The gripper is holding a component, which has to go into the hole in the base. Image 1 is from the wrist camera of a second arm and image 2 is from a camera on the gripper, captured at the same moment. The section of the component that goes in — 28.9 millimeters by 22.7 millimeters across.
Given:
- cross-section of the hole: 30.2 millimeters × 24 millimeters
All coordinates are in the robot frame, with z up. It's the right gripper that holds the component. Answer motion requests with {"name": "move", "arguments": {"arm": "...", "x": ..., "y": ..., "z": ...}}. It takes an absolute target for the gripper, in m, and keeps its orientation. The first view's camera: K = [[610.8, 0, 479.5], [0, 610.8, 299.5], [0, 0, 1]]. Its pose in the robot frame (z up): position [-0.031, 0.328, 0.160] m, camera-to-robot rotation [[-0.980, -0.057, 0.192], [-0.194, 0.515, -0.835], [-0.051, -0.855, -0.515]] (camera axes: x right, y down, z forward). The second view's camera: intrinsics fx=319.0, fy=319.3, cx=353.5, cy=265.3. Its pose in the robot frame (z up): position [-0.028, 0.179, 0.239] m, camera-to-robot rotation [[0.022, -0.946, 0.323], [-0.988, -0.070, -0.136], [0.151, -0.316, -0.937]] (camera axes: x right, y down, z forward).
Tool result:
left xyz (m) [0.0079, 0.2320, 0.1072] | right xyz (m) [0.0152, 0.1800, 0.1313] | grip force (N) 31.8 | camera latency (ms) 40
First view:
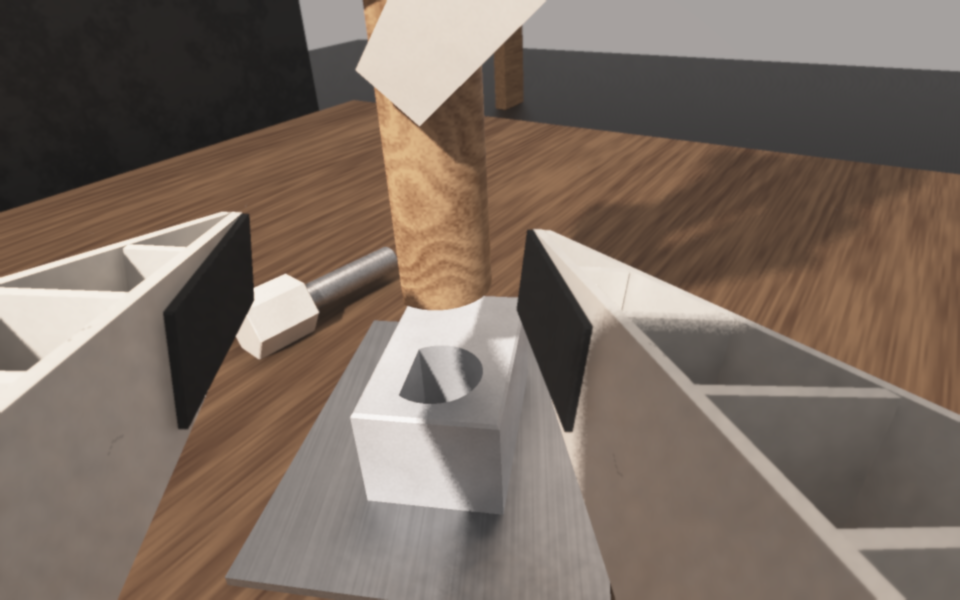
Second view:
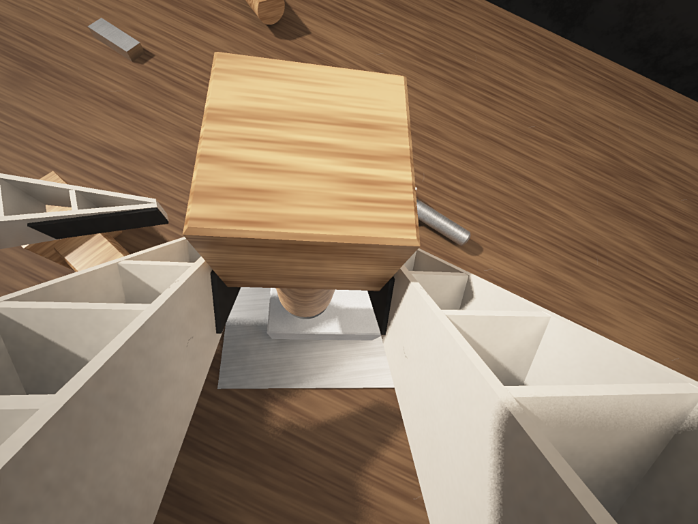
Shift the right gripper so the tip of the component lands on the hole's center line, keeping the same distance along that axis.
{"name": "move", "arguments": {"arm": "right", "x": 0.0202, "y": 0.1797, "z": 0.1313}}
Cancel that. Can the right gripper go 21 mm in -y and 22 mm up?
{"name": "move", "arguments": {"arm": "right", "x": 0.0152, "y": 0.1590, "z": 0.1533}}
